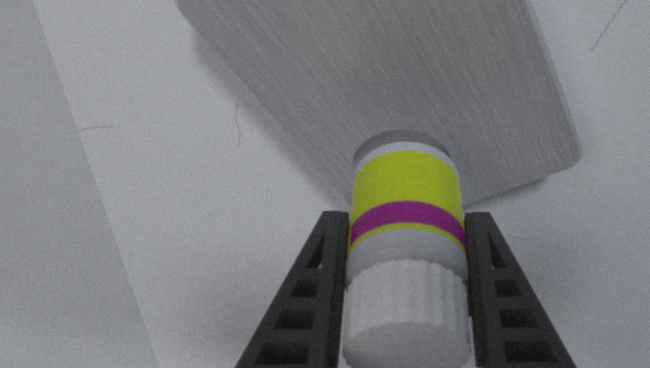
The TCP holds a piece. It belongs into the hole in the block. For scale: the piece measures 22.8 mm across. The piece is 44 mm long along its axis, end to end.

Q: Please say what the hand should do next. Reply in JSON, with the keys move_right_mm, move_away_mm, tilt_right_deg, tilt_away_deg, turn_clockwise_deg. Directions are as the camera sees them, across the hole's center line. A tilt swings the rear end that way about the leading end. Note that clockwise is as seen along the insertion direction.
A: {"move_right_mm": -1.0, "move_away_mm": 13.2, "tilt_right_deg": 0, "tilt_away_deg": 0, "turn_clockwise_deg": 0}
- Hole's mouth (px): (402, 169)
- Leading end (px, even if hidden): (406, 176)
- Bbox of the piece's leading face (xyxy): [364, 143, 449, 205]
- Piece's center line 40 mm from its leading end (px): (407, 336)
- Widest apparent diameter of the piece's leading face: 85 px
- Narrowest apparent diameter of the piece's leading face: 62 px
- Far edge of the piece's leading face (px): (406, 205)
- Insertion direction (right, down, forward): [-0.03, -0.76, 0.65]
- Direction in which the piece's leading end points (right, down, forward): [-0.03, -0.76, 0.65]
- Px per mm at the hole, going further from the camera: 2.9
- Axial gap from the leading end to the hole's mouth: 17 mm
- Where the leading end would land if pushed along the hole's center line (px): (406, 128)
